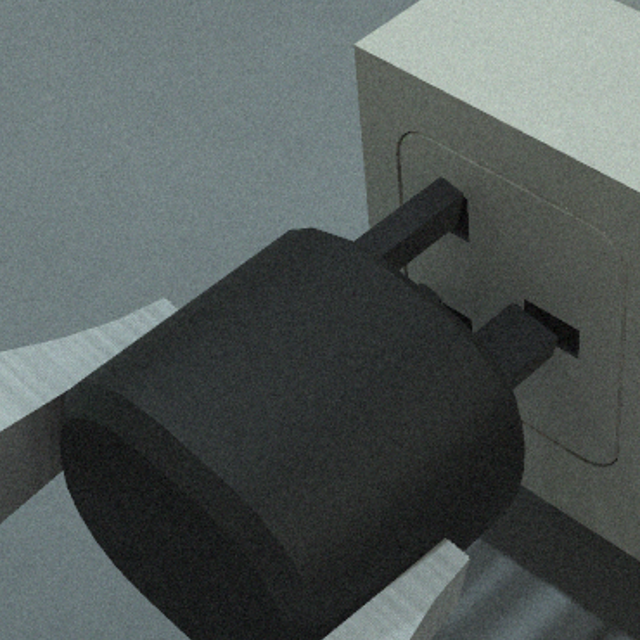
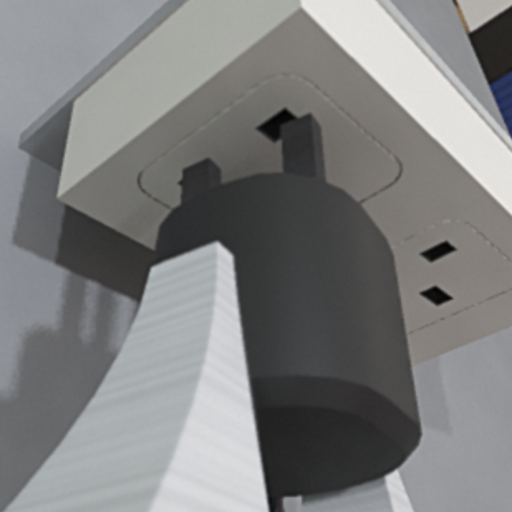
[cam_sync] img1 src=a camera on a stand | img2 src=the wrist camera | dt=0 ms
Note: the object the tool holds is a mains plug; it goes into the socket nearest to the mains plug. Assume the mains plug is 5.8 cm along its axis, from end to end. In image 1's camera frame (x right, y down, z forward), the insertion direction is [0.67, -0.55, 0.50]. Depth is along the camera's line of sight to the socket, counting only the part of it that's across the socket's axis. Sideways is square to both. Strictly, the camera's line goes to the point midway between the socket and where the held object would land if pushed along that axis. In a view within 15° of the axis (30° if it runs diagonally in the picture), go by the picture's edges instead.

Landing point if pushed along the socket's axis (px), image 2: (274, 169)
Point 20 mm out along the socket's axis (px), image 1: (408, 386)
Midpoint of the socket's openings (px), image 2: (270, 177)
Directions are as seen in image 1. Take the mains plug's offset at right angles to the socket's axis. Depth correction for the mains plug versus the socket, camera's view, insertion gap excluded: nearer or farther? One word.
farther
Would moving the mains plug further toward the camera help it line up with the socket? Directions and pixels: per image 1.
No
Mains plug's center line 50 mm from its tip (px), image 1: (221, 513)
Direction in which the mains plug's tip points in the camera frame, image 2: [-0.07, -0.83, 0.56]
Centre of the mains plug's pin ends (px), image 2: (275, 175)
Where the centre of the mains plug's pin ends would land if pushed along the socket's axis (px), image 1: (500, 287)
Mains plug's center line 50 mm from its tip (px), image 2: (285, 408)
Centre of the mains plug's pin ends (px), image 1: (493, 293)
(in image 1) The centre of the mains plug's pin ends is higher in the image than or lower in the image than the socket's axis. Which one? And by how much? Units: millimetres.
Higher, 2 mm
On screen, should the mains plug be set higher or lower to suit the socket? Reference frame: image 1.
lower
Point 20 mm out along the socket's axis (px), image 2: (274, 257)
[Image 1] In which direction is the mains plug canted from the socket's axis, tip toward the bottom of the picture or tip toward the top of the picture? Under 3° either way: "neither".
neither
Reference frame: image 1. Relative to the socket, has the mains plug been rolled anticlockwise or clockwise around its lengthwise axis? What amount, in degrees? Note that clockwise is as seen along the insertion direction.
Clockwise, 12°
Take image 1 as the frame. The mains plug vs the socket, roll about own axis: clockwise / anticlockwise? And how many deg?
Clockwise, 12°
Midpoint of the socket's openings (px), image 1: (508, 304)
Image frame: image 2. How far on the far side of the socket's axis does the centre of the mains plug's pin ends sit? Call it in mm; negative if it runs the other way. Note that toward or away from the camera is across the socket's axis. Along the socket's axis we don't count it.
-3
